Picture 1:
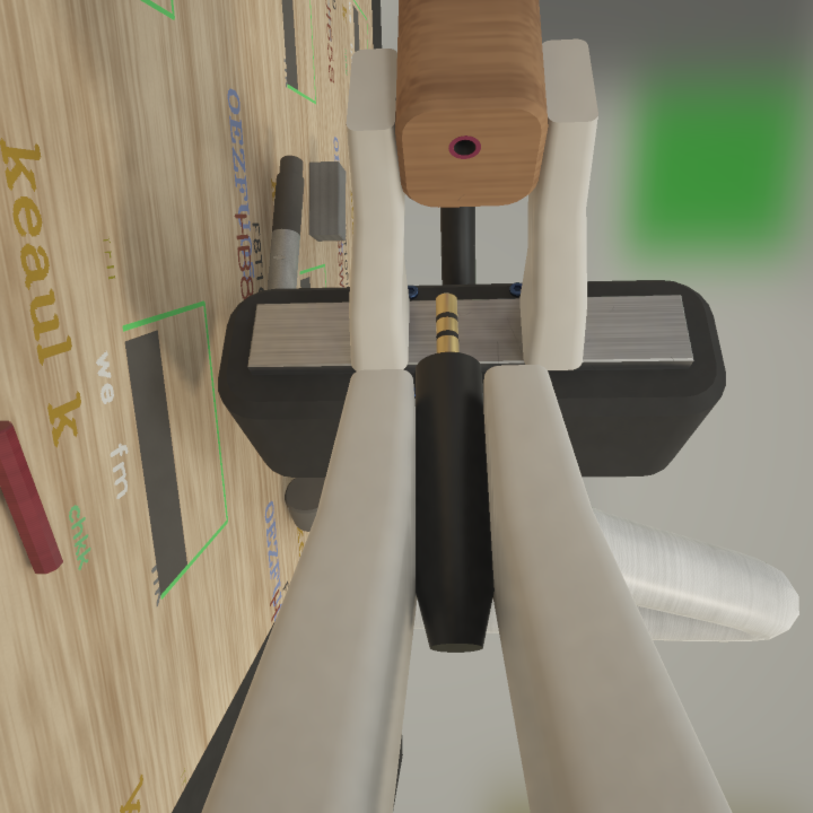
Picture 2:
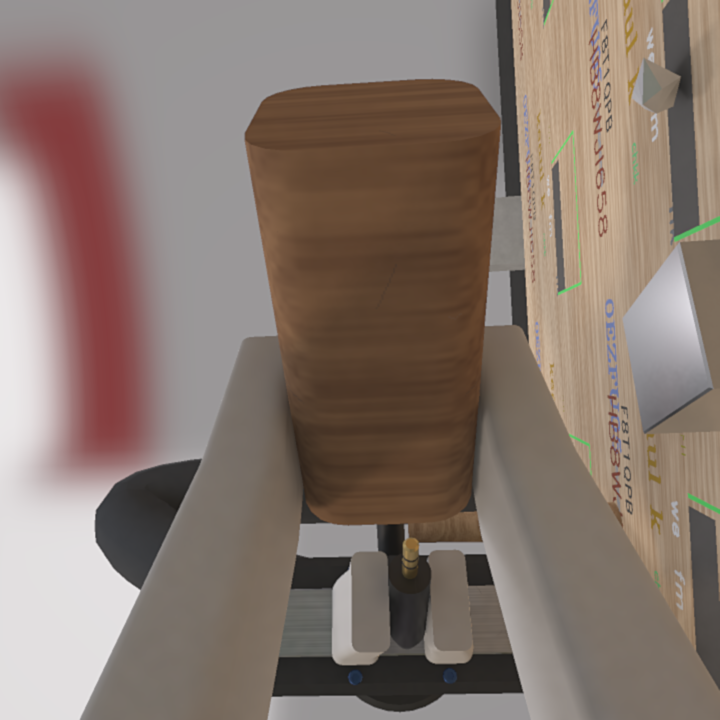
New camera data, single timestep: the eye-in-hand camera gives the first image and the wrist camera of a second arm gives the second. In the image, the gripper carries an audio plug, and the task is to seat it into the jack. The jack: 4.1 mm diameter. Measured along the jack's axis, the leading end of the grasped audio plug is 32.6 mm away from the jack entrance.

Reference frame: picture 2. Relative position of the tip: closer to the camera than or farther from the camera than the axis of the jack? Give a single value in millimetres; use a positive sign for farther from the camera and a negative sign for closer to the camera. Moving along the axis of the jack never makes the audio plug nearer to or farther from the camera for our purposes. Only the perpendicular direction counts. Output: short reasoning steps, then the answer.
Tip at [411, 543], jack at [391, 444]
Gap along the axis ≈ 32.6 mm
Pushed straight in, it lands at [410, 434]
Its miss has a component of 9.9 px farther from the camera
Scale that way ≈ 3.86 px/mm
Offset = 9.9 / 3.86 = 2.6 mm
So: 2.6

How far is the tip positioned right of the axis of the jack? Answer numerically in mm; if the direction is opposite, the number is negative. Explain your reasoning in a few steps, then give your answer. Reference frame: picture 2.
Tip at [411, 543], jack at [391, 444]
Gap along the axis ≈ 32.6 mm
Pushed straight in, it lands at [410, 434]
Its miss has a component of 19.1 px right
Scale that way ≈ 5.5 px/mm
Offset = 19.1 / 5.5 = 3.5 mm
So: 3.5

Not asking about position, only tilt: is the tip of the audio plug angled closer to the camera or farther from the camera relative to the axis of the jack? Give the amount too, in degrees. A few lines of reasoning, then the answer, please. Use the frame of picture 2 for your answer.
Tip at [411, 543]
50 mm back along its center line: [406, 630]
If it were straight, that would be at [412, 659]
The difference has a component of 27.4 px farther from the camera
At about 3.62 px/mm, that's 27.4 / 3.62 = 7.6 mm
Its rear end leans asin(7.6 / 50) = 9° that way, so its tip points closer to the camera
So: 9° closer

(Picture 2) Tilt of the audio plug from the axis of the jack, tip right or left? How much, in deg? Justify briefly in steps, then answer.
Tip at [411, 543]
50 mm back along its center line: [406, 630]
If it were straight, that would be at [412, 659]
The difference has a component of 4.6 px left
At about 3.69 px/mm, that's 4.6 / 3.69 = 1.2 mm
Its rear end leans asin(1.2 / 50) = 1° that way, so its tip points right
So: 1° right
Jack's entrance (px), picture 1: [464, 147]
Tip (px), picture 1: [446, 297]
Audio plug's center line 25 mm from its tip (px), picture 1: [450, 434]
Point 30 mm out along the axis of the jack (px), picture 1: [467, 291]
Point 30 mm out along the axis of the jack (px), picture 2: [395, 546]
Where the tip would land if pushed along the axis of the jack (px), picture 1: [445, 138]

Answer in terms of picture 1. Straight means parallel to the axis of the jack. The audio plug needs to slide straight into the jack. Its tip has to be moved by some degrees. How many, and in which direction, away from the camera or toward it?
9 degrees, toward the camera.

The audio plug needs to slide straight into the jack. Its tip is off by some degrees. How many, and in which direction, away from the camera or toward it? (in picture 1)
9 degrees, away from the camera.
